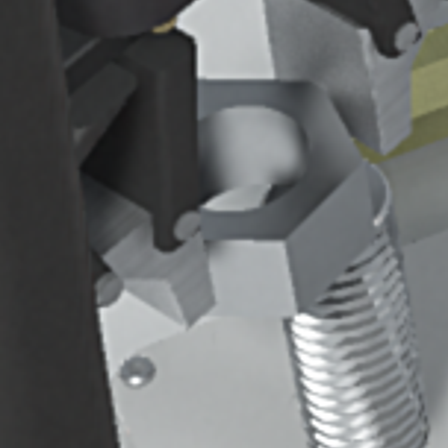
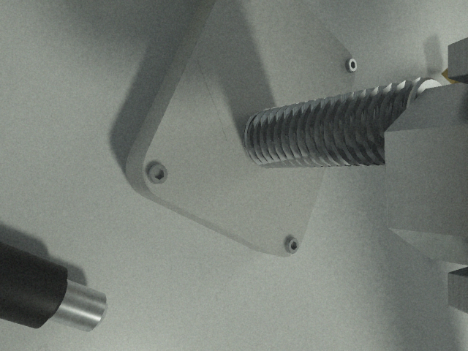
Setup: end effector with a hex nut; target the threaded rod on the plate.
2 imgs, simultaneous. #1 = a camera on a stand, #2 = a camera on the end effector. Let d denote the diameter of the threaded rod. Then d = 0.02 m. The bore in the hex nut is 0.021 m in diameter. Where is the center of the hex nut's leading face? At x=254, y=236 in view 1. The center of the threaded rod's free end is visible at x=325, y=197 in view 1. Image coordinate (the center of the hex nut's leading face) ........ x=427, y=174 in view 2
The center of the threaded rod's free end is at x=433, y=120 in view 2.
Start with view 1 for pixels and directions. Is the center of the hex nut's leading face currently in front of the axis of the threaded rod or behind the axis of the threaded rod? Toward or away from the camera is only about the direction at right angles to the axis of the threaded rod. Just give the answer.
In front

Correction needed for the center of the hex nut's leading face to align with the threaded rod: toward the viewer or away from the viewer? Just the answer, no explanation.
Away
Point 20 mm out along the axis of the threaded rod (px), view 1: x=309, y=105
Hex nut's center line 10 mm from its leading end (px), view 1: x=245, y=190
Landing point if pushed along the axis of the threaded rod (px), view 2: x=426, y=174
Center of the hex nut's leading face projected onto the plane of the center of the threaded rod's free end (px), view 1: x=254, y=236
